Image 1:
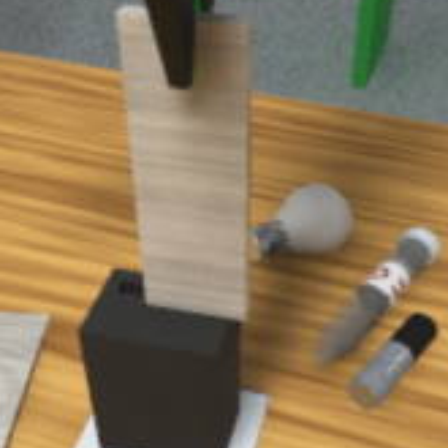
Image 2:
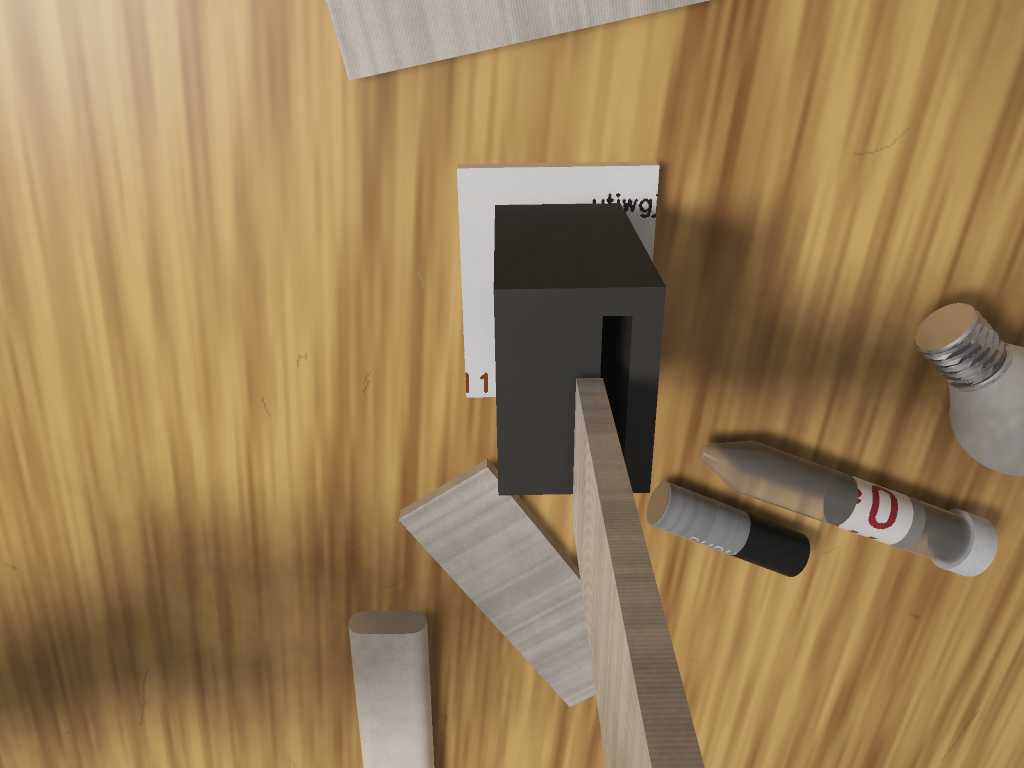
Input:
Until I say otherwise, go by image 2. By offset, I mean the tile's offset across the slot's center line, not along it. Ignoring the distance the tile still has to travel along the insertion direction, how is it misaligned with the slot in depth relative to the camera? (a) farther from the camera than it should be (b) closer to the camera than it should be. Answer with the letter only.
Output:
a
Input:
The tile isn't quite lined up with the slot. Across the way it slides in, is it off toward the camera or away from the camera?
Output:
away
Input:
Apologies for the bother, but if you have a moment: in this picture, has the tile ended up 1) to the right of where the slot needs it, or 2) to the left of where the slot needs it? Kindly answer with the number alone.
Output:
2
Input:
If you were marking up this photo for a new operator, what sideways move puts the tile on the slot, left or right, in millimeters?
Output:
Right, 7.7 mm
